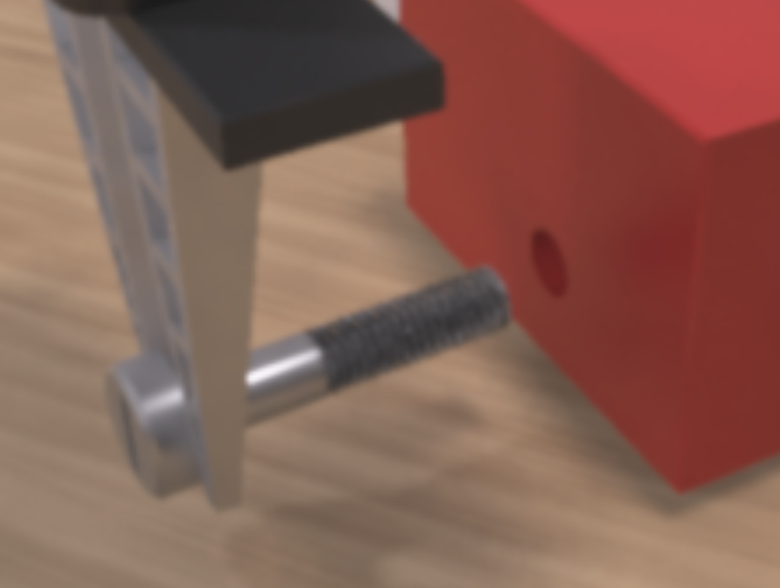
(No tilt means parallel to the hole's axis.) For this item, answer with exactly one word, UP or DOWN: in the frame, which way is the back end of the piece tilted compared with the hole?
DOWN

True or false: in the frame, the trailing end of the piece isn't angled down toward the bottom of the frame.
False

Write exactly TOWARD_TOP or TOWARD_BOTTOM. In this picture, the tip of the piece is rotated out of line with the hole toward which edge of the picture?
TOWARD_TOP

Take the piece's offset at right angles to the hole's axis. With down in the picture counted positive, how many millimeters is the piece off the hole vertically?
2.6 mm

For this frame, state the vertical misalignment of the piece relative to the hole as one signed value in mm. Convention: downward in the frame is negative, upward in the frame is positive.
-2.6 mm

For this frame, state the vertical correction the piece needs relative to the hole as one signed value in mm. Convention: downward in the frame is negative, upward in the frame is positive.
+2.6 mm

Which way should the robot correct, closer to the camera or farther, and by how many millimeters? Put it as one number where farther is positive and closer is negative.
+3.0 mm

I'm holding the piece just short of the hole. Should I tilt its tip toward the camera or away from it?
Toward the camera.

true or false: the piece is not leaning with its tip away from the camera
false
